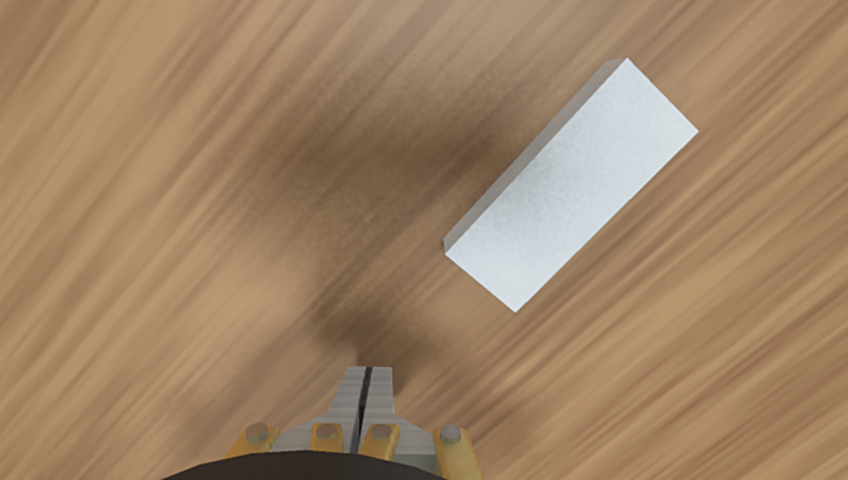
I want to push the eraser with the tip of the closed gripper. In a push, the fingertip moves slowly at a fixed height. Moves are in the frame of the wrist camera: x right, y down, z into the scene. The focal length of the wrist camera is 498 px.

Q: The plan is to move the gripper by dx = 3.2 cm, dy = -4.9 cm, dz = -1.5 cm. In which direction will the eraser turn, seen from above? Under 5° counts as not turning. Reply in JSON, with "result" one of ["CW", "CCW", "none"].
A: {"result": "CW"}
